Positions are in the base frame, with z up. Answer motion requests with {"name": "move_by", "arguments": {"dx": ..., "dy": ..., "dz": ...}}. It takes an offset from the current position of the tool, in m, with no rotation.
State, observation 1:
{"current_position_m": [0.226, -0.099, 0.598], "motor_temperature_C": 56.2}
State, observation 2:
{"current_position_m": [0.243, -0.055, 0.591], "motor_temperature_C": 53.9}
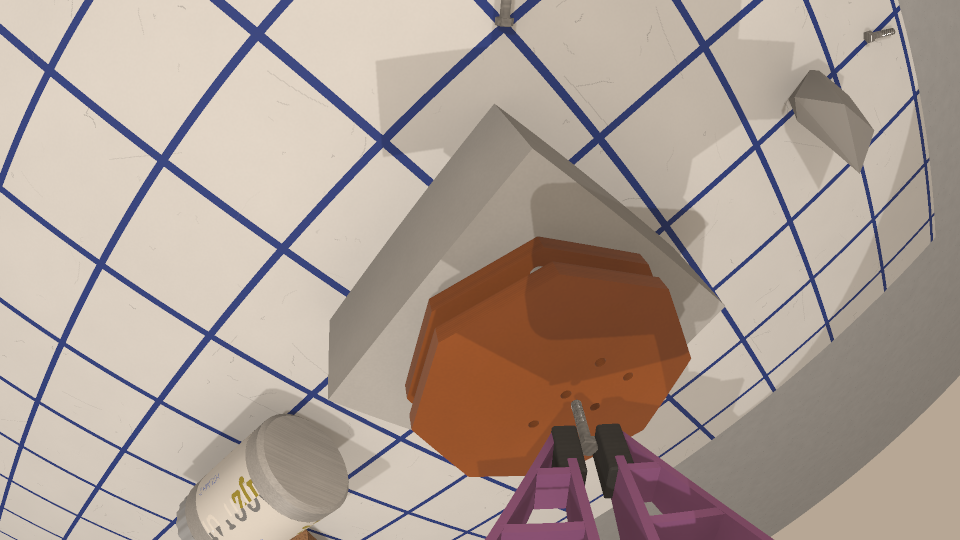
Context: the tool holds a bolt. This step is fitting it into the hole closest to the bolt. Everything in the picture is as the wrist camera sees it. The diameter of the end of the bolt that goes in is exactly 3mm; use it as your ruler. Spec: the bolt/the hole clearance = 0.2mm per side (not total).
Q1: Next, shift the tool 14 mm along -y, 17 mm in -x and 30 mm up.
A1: {"name": "move_by", "arguments": {"dx": -0.017, "dy": -0.014, "dz": 0.030}}
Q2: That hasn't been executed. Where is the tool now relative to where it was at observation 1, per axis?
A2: [0.017, 0.044, -0.007]
